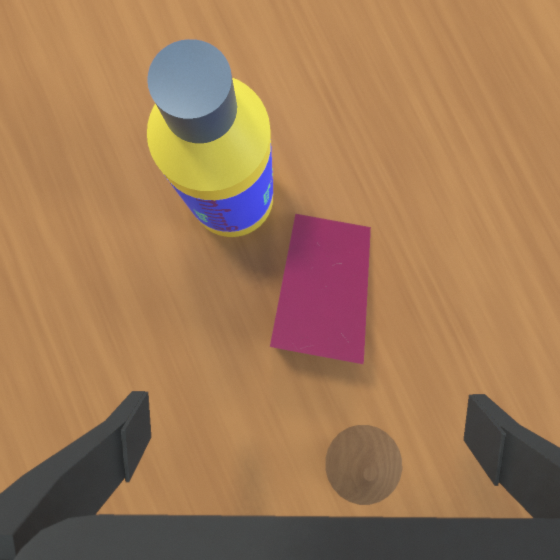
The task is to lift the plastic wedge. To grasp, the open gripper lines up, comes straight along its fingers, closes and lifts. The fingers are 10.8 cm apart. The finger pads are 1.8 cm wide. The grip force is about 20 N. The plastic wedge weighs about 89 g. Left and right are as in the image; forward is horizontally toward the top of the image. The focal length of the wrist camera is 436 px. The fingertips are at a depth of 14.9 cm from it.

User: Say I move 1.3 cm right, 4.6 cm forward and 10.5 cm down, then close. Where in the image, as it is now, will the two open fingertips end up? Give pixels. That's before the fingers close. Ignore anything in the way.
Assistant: (226, 299) and (408, 301)

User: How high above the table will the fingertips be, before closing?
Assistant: 0.9 cm

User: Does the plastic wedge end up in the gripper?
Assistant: Yes.

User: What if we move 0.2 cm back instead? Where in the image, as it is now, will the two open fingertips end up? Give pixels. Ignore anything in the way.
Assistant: (150, 420) and (465, 423)

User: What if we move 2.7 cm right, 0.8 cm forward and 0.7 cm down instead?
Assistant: (231, 386) and (531, 389)

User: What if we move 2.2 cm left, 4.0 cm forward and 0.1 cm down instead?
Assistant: (92, 299) and (396, 302)

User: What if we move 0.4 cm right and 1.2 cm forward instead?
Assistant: (162, 379) and (475, 382)

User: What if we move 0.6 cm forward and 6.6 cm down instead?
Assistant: (189, 375) and (408, 377)

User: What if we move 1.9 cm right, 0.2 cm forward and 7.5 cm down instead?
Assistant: (230, 381) and (439, 383)

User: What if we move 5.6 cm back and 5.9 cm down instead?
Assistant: (183, 514) and (417, 516)
